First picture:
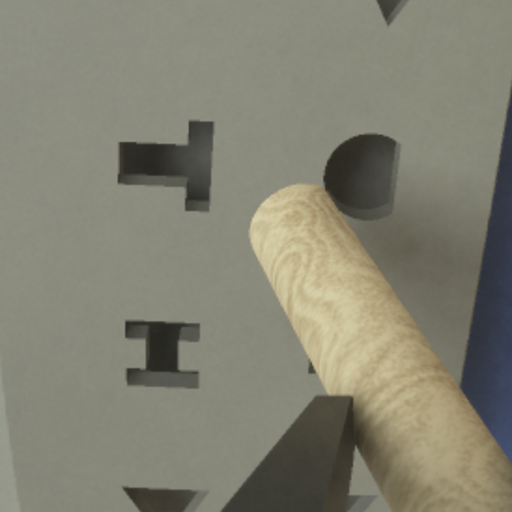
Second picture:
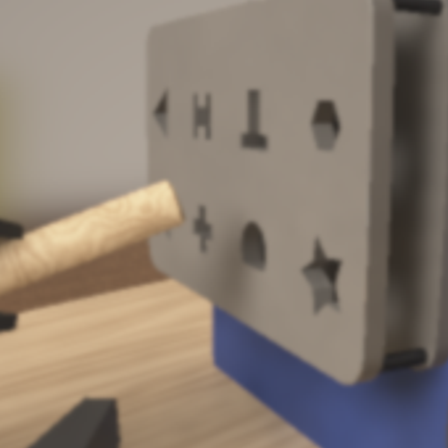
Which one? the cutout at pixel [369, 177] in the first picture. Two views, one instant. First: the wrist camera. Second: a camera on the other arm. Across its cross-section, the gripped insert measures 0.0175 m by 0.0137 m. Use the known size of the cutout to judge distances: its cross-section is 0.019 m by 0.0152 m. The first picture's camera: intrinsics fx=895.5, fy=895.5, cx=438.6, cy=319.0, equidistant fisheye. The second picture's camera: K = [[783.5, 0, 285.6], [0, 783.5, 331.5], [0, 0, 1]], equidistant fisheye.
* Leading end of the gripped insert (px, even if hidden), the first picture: (294, 222)
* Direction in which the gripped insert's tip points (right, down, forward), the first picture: [-0.43, -0.61, 0.67]
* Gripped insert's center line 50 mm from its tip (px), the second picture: (27, 264)
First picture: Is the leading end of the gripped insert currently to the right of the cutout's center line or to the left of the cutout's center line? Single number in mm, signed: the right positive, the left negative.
-15.8
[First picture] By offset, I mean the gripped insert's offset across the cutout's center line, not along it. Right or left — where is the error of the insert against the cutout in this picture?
Left
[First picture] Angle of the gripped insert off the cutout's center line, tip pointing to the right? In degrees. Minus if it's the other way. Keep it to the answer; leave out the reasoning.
-14
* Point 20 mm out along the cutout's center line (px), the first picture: (380, 211)
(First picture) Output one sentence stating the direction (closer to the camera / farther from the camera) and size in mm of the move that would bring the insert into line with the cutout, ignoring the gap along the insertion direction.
Move it 2.9 mm farther from the camera.
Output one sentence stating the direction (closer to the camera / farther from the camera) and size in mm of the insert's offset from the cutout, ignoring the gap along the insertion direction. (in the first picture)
The insert is 2.9 mm closer to the camera.
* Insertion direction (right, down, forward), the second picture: [0.88, -0.13, 0.45]
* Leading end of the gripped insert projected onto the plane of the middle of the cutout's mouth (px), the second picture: (251, 200)
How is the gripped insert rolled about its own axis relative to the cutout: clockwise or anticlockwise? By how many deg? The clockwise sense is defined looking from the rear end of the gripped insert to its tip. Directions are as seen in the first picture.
Anticlockwise, 7°
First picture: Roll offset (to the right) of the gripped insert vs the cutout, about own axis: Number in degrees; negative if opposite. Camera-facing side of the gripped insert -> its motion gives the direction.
-7
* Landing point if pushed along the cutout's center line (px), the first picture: (291, 179)
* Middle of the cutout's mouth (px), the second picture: (253, 250)
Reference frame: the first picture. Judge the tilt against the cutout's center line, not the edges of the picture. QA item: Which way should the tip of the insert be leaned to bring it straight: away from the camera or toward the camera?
The tip should be leaned 16° away from the camera.
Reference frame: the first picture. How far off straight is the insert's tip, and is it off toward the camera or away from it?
16°, toward the camera
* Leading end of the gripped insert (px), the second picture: (178, 206)
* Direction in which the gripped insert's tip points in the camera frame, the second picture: [0.92, -0.36, 0.17]
